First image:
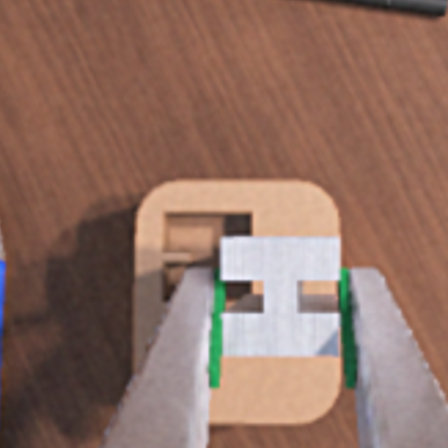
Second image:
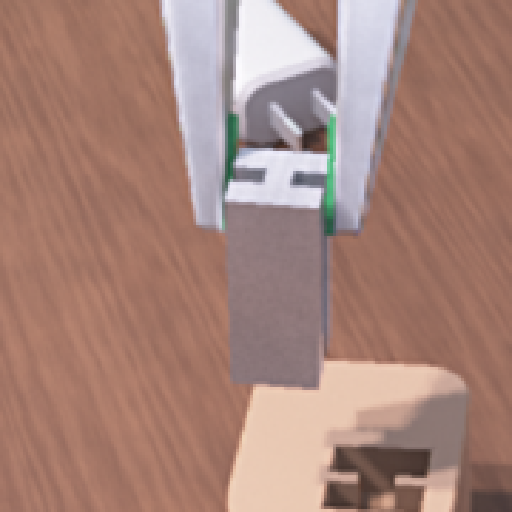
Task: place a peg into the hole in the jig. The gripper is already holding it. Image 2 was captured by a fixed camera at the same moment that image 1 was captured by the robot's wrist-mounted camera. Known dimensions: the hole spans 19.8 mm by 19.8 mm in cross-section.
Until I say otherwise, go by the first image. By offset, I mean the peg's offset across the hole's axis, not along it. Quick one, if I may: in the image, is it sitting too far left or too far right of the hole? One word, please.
right
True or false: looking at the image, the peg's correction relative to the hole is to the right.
False
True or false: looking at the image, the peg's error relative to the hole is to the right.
True
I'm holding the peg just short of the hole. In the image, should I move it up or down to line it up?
up
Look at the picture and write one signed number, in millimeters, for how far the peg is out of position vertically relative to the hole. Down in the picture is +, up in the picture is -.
+4.2 mm
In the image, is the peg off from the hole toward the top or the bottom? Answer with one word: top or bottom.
bottom
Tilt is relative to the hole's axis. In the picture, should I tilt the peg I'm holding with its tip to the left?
Yes
